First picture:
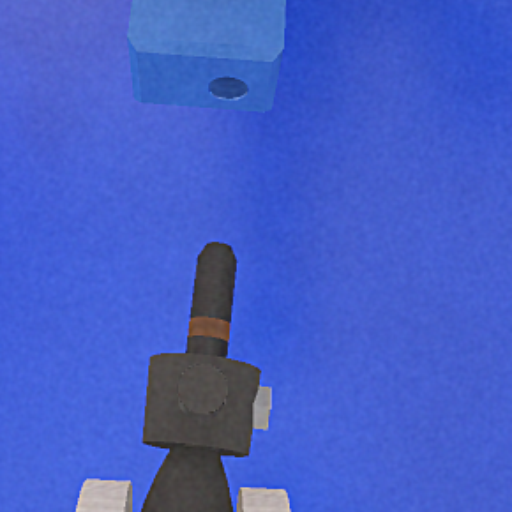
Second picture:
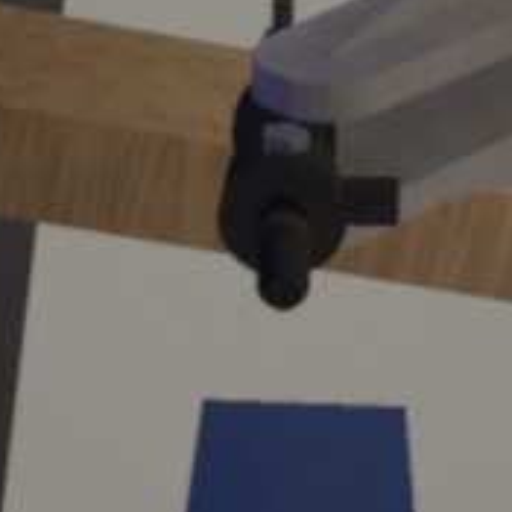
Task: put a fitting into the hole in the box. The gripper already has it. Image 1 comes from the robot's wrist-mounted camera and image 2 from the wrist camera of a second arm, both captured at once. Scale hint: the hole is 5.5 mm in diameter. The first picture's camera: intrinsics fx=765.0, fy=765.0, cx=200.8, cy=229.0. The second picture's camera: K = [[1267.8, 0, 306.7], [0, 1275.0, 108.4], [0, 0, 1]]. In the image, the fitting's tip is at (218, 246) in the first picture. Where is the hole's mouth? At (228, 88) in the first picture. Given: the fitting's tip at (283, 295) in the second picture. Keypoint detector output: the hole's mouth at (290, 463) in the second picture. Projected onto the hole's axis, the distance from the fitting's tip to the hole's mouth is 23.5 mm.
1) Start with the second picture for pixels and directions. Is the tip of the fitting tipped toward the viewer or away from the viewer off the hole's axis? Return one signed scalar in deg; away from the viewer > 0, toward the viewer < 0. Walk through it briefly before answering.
Tip at (283, 295)
30 mm back along its center line: (282, 164)
If it were straight, that would be at (292, 154)
The difference has a component of 9.7 px away from the viewer
At about 7.72 px/mm, that's 9.7 / 7.72 = 1.3 mm
Its tail end leans asin(1.3 / 30) = 2° that way, so its tip points toward the viewer
=> -2
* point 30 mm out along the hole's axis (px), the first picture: (213, 290)
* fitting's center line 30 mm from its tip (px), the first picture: (191, 485)
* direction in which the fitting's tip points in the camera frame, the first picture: [0.12, -0.93, 0.35]
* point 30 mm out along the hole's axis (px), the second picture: (300, 262)
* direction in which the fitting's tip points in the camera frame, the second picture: [0.02, 0.37, -0.93]
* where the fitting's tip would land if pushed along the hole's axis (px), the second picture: (272, 460)
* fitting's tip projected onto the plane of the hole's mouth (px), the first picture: (229, 94)
